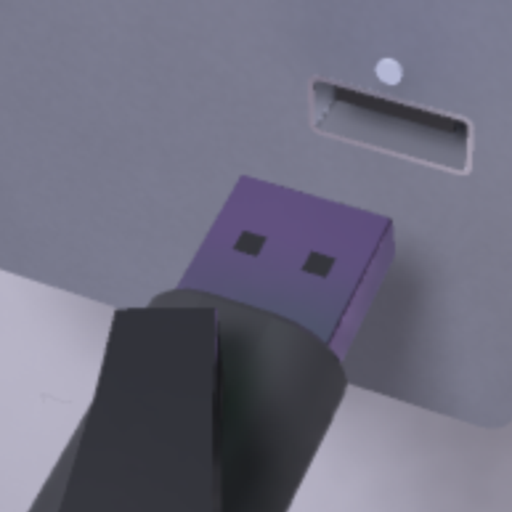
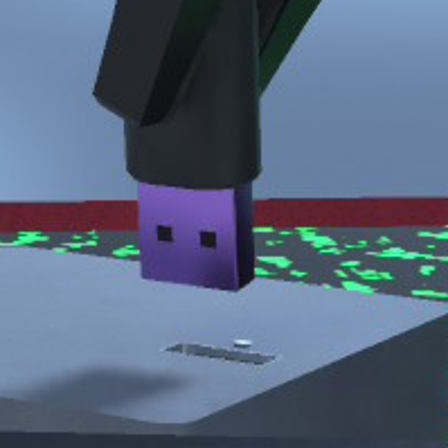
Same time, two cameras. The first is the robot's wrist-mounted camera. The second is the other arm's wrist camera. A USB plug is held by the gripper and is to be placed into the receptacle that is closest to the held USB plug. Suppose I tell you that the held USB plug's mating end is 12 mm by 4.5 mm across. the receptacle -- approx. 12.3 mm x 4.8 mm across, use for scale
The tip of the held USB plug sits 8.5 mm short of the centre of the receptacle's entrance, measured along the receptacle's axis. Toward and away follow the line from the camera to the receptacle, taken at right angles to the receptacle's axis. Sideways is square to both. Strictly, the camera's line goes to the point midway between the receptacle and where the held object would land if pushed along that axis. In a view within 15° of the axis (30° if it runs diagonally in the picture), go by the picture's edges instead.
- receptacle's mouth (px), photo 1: [389, 125]
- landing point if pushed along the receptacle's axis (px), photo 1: [365, 142]
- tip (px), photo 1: [319, 213]
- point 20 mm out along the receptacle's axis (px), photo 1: [274, 304]

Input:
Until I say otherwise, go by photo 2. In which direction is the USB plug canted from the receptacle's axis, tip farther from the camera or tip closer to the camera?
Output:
farther

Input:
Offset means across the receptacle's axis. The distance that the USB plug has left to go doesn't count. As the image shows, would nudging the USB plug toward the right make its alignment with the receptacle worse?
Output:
No

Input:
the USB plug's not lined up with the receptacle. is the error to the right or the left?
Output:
to the left
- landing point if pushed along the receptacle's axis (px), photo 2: [195, 355]
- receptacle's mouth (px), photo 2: [221, 354]

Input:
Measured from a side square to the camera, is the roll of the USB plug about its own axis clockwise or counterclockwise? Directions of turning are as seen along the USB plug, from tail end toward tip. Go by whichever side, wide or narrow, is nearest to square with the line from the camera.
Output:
clockwise
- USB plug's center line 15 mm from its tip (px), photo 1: [231, 376]
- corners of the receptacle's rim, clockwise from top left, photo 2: [161, 350], [182, 342], [281, 357], [261, 365]
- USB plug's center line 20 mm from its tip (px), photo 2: [191, 102]
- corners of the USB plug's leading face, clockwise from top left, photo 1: [241, 171], [394, 216], [397, 254], [248, 209]
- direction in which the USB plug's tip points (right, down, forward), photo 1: [0.38, -0.78, 0.50]
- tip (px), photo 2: [198, 279]
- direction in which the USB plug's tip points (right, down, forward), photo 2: [0.05, 0.93, 0.36]

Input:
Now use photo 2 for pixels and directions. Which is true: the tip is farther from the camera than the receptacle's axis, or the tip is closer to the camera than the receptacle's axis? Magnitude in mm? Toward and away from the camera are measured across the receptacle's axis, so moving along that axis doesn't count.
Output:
closer, 1.2 mm

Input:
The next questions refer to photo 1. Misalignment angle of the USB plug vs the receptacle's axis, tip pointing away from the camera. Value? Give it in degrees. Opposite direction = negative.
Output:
-8

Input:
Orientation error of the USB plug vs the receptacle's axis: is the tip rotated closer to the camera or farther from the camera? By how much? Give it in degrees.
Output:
closer, 8°
